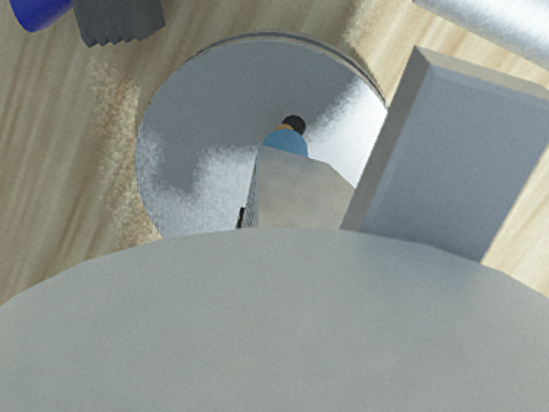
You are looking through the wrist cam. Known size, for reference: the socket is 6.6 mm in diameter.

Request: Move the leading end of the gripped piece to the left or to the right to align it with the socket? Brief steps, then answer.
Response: Tip at (284, 133), socket at (293, 127)
Gap along the axis ≈ 0.4 mm
Pushed straight in, it lands at (284, 133)
Its miss has a component of 7.7 px to the left
Scale that way ≈ 3.66 px/mm
Offset = 7.7 / 3.66 = 2.1 mm
So: right
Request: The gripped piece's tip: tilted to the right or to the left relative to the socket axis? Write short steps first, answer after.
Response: Tip at (284, 133)
10 mm back along its center line: (284, 148)
If it were straight, that would be at (281, 146)
The difference has a component of 3.2 px to the right
At about 3.88 px/mm, that's 3.2 / 3.88 = 0.8 mm
Its rear end leans asin(0.8 / 10) = 5° that way, so its tip points to the left
So: left
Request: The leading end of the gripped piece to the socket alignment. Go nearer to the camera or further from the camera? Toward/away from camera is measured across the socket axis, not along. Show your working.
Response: Tip at (284, 133), socket at (293, 127)
Gap along the axis ≈ 0.4 mm
Pushed straight in, it lands at (284, 133)
Its miss has a component of 7.9 px further from the camera
Scale that way ≈ 3.5 px/mm
Offset = 7.9 / 3.5 = 2.3 mm
So: nearer
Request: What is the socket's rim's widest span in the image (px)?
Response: 24 px
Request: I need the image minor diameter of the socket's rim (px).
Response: 23 px
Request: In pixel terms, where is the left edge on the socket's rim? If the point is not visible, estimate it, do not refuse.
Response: (281, 124)
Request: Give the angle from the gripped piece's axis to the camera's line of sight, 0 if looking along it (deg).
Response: 22°
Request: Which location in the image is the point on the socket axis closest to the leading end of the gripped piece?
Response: (293, 127)
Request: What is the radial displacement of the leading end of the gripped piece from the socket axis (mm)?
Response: 3.1 mm
